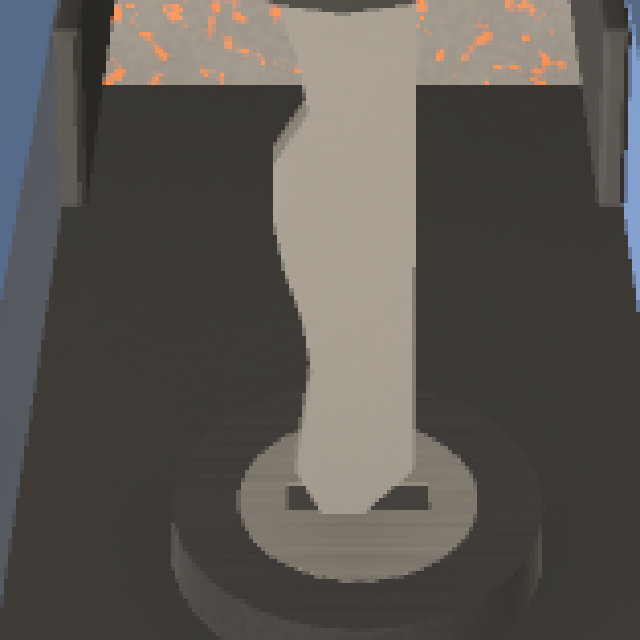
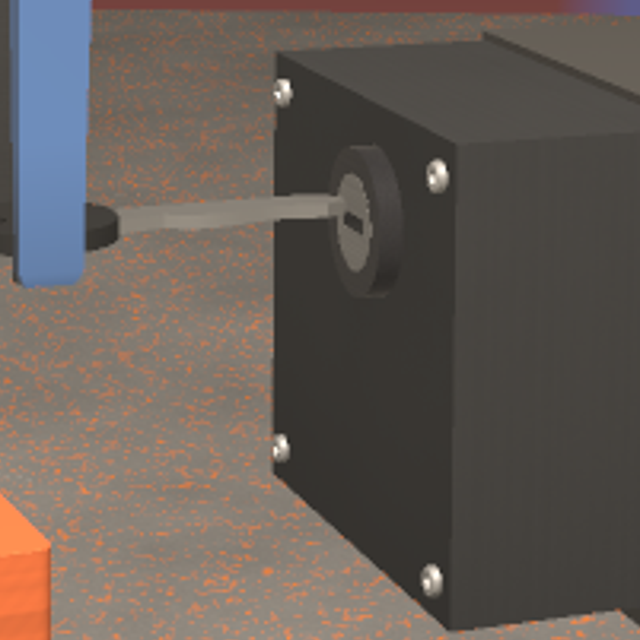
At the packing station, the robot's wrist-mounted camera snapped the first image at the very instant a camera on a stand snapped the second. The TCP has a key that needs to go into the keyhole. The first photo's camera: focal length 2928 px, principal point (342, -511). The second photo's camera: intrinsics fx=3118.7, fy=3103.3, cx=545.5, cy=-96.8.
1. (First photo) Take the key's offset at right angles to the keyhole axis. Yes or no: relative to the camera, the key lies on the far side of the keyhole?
No
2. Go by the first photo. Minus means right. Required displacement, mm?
-0.9 mm
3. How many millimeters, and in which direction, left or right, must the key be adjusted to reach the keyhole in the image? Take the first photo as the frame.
0.9 mm, right
